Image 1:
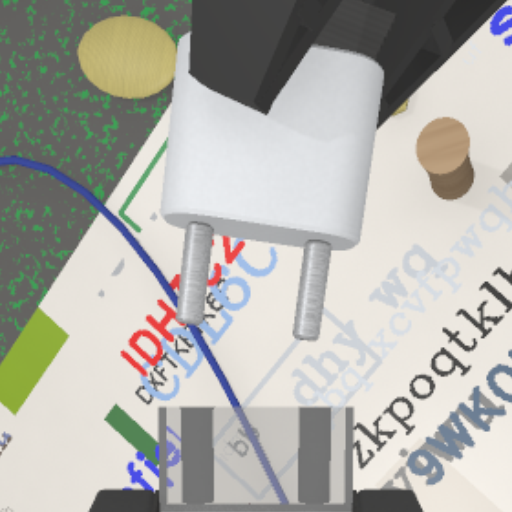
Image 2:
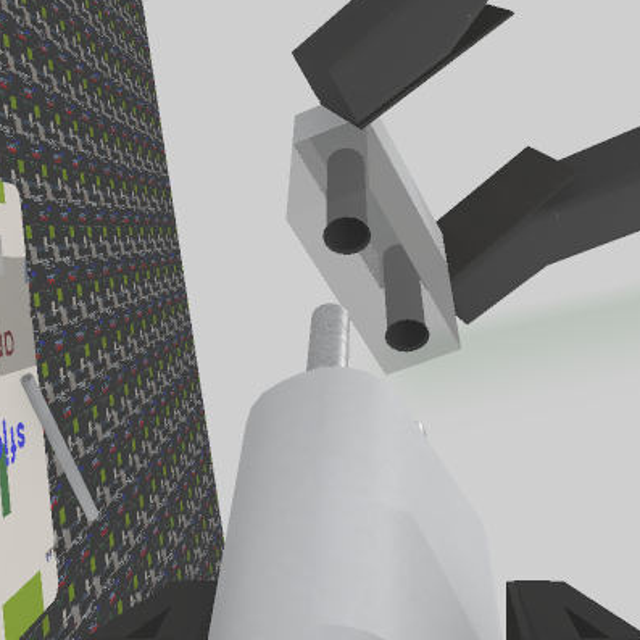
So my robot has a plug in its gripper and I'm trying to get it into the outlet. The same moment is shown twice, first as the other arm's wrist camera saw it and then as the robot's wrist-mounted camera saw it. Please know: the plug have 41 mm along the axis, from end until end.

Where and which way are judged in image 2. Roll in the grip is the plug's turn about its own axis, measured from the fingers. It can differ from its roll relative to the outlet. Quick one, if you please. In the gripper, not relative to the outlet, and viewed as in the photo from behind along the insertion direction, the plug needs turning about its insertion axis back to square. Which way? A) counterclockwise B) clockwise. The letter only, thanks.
B
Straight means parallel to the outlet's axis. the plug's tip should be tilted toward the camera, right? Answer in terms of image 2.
yes
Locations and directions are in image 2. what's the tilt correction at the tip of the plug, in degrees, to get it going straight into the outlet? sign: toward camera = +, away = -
+7°
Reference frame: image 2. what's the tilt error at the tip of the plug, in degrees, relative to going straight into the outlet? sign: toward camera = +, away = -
-7°
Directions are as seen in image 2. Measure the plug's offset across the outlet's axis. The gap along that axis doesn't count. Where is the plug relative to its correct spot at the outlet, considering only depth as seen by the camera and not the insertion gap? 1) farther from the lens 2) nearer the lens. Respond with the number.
1
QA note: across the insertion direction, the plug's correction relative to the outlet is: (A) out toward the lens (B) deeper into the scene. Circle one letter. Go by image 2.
A
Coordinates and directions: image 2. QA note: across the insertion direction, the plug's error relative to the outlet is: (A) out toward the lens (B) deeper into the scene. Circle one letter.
B
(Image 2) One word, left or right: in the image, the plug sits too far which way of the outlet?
left
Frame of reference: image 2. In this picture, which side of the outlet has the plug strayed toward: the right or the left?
It has strayed toward the left.
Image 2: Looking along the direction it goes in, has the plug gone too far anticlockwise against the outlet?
Yes
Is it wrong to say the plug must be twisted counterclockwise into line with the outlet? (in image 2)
Yes
